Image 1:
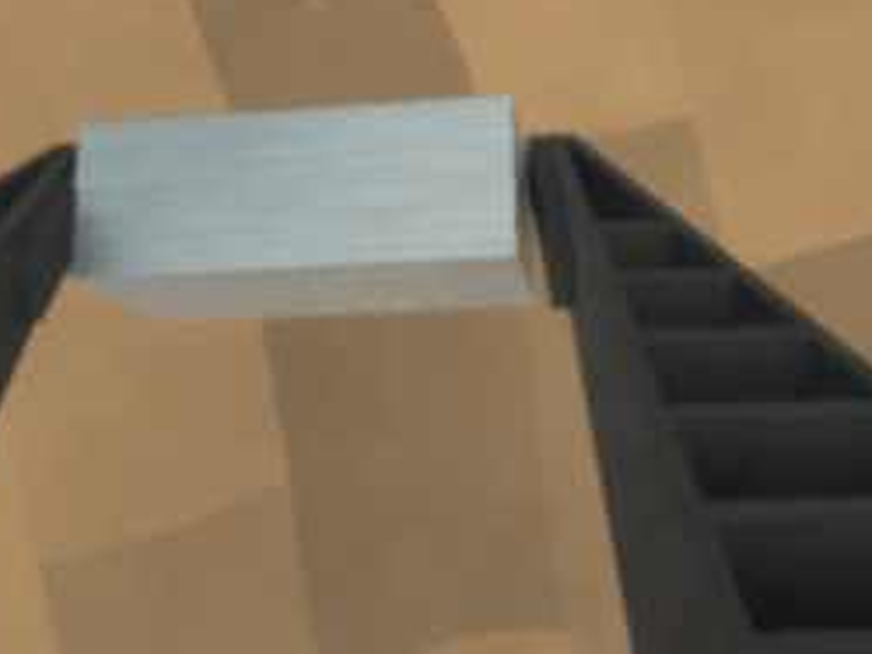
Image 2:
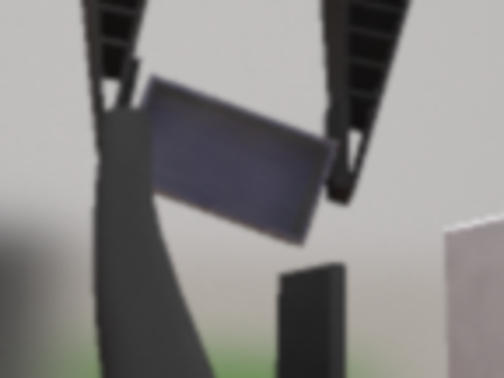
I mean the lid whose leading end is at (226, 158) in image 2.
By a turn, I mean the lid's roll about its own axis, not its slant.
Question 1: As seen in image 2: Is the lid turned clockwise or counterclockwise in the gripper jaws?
Clockwise
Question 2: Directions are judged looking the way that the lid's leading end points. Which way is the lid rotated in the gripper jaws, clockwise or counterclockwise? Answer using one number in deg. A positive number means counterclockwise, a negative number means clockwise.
+9
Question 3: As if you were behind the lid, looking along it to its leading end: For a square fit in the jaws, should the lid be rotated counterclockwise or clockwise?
Clockwise
